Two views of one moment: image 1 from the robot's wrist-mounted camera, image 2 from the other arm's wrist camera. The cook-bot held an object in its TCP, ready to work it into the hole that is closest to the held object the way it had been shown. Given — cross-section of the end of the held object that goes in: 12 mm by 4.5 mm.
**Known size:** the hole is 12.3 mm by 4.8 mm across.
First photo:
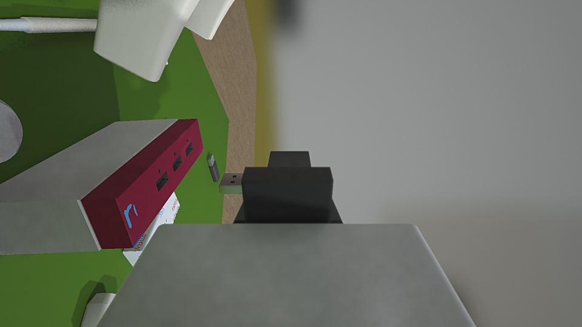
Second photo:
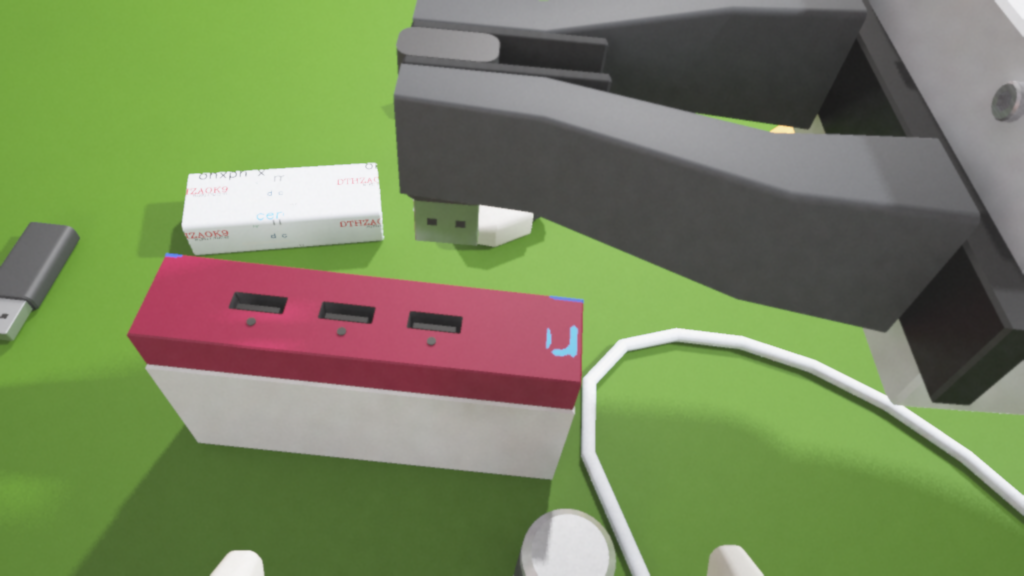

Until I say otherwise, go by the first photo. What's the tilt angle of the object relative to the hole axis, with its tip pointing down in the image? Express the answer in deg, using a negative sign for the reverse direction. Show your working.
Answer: Tip at (222, 183)
10 mm back along its center line: (243, 183)
If it were straight, that would be at (243, 182)
The difference has a component of 0.9 px down in the image
At about 2.12 px/mm, that's 0.9 / 2.12 = 0.4 mm
Its rear end leans asin(0.4 / 10) = 2° that way, so its tip points up in the image
So: -2
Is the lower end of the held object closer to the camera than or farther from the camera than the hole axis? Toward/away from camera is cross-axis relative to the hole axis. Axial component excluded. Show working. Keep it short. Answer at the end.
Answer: The first photo: tip at (222, 183), hole at (162, 181)
The second photo: tip at (447, 235), hole at (434, 322)
Let g be the gap along the axis, d the offset away from the first photo's camera, and s the offset downward in the first photo
s ≈ 2.3 mm
In the first photo it looks 25.7 mm out along the axis: 0.9 g + 0.43 d = 25.7
In the second photo it looks 2.8 mm across the axis (right is positive): -0.79 d + 0.61 s = 2.8
Solving: g = 29.4 mm, d = -1.8 mm
So: closer
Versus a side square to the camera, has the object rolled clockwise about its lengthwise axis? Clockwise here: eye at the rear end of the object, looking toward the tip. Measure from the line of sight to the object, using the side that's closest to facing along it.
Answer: no
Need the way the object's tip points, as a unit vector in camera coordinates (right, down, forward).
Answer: [-1.00, 0.00, 0.00]
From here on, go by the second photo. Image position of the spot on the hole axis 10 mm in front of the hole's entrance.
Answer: (434, 296)
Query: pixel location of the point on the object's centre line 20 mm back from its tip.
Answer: (447, 155)
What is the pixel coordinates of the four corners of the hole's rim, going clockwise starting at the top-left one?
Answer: (409, 310), (463, 316), (460, 334), (406, 328)
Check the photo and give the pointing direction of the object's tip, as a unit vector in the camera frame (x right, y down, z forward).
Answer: [-0.08, 0.63, 0.78]
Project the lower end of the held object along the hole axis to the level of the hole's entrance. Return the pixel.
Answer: (447, 319)
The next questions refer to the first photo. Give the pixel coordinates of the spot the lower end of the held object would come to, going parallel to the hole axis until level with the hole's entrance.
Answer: (160, 185)
